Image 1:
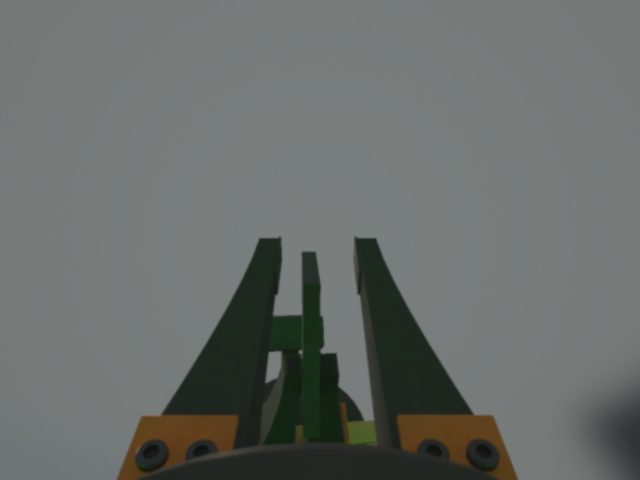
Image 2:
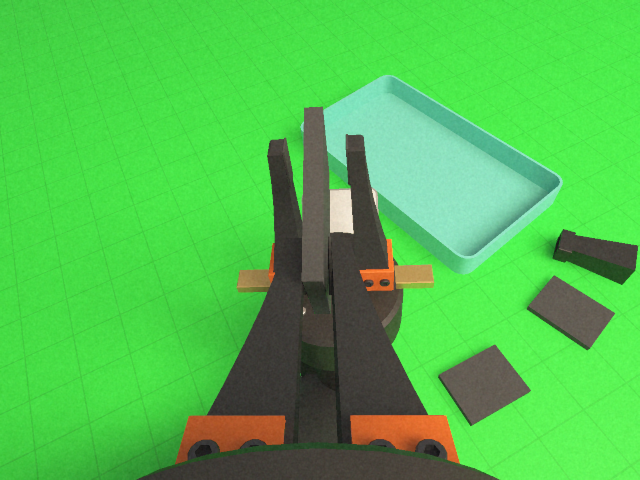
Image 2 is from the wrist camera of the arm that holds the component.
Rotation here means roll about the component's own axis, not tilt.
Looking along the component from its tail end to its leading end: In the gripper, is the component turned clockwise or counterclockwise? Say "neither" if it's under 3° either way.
Counterclockwise
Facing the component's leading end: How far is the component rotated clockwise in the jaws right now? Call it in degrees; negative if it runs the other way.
4
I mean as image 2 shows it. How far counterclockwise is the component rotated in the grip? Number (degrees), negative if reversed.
4
